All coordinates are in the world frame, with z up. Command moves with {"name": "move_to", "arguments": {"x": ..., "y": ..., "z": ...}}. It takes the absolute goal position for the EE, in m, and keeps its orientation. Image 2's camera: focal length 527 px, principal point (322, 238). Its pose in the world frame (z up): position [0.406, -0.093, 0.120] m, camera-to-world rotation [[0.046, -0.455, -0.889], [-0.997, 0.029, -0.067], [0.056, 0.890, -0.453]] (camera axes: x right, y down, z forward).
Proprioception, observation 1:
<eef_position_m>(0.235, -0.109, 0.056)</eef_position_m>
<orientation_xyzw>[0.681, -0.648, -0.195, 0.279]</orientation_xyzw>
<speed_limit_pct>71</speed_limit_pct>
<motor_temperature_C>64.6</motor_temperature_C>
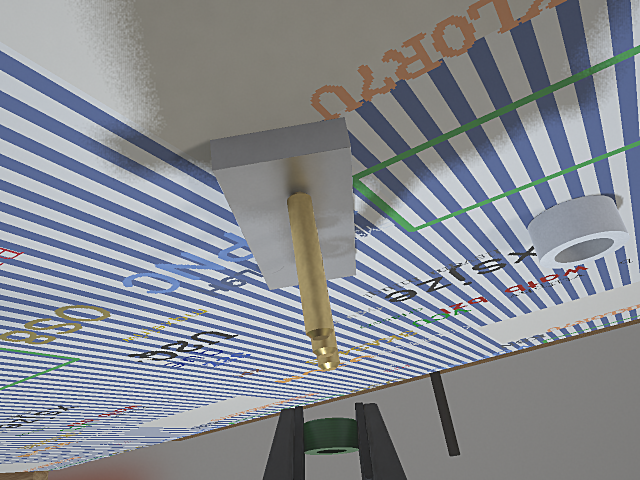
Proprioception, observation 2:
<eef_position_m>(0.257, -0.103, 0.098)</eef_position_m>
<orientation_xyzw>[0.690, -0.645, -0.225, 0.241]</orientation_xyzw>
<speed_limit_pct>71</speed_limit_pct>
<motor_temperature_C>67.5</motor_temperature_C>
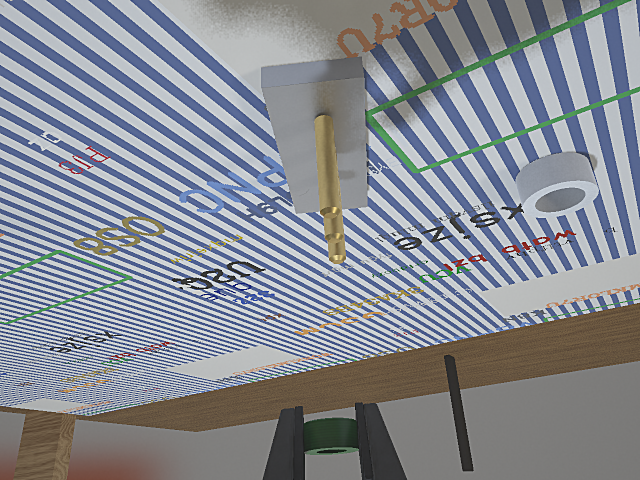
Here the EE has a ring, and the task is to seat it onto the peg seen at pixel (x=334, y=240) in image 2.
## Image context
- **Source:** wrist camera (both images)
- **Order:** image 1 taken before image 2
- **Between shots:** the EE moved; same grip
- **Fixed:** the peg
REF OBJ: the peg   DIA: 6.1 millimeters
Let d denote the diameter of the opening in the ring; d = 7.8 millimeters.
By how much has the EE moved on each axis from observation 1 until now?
(0.022, 0.006, 0.042)

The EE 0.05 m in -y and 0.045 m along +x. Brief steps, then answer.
Now at (0.257, -0.103, 0.098)
Move by (0.045, -0.050, 0.000)
x: 0.257 + 0.045 = 0.302
y: -0.103 - 0.050 = -0.153
z: 0.098 + 0.000 = 0.098
Answer: {"name": "move_to", "arguments": {"x": 0.302, "y": -0.153, "z": 0.098}}

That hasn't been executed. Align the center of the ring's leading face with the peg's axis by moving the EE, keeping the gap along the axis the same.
{"name": "move_to", "arguments": {"x": 0.251, "y": -0.108, "z": 0.098}}
